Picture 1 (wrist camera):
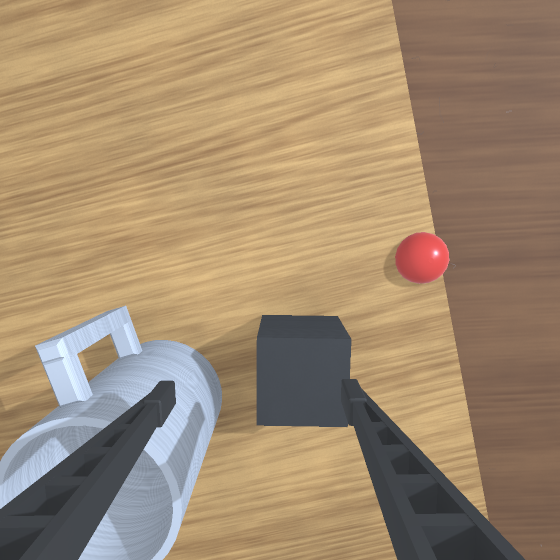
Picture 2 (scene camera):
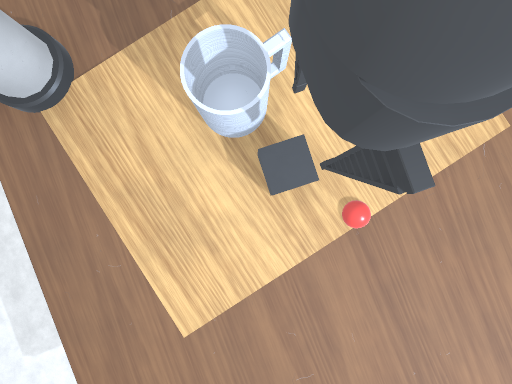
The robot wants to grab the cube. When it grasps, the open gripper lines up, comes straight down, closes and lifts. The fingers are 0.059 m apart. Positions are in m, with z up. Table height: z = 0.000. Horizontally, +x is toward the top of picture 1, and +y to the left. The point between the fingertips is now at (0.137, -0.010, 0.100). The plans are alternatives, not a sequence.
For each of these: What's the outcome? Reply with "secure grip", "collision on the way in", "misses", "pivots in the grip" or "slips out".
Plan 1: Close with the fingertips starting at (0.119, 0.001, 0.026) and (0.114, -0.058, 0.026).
secure grip
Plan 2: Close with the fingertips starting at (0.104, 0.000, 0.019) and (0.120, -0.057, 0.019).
secure grip
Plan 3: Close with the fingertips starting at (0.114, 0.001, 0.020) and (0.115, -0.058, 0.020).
secure grip
